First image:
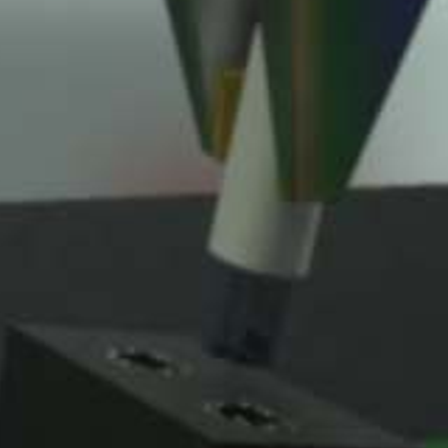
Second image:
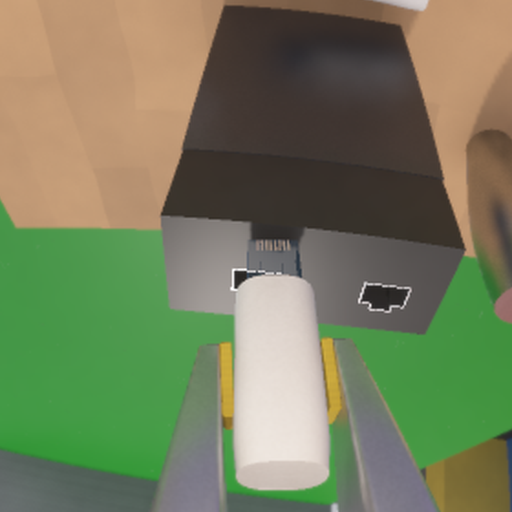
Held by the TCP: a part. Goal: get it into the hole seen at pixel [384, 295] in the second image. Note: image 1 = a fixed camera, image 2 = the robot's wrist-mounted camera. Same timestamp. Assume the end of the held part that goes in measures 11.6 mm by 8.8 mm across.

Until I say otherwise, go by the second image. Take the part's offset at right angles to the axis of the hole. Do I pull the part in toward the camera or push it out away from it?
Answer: Push it out away from the camera, 20 mm.
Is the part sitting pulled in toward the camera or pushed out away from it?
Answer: Pulled in toward the camera, 20 mm.
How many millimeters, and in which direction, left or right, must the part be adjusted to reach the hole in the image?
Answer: 28 mm, right
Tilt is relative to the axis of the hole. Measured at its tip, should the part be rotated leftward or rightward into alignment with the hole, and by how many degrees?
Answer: Rightward, 5°
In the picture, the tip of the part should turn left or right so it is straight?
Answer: right
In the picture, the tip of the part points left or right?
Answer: left
